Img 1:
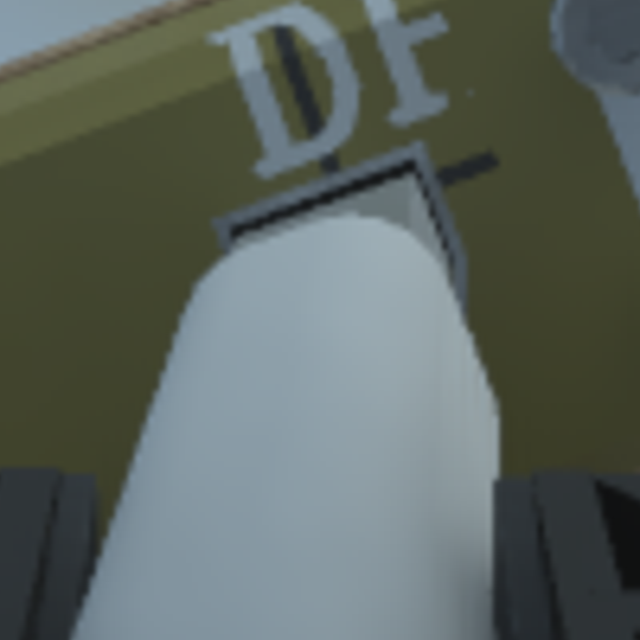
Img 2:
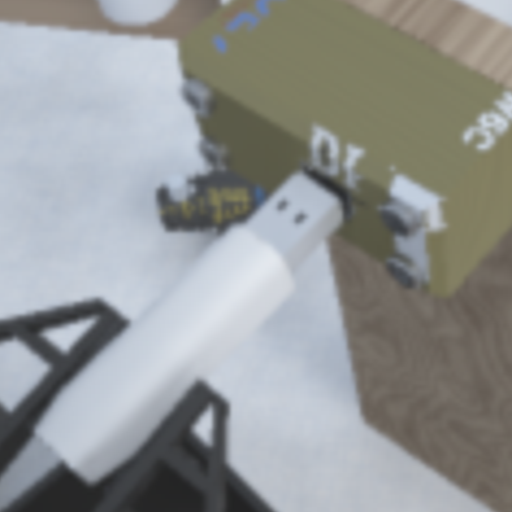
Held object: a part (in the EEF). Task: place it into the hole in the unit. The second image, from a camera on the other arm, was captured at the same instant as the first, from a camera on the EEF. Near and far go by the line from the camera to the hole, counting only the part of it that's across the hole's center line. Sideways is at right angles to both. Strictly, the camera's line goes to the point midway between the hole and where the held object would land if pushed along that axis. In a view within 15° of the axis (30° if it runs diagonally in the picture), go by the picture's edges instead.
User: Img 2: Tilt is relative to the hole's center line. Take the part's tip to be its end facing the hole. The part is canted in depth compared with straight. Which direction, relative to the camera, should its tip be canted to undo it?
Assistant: Away from the camera
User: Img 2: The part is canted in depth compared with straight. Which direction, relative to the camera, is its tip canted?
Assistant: Toward the camera
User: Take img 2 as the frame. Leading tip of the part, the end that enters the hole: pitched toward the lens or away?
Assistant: Toward the lens
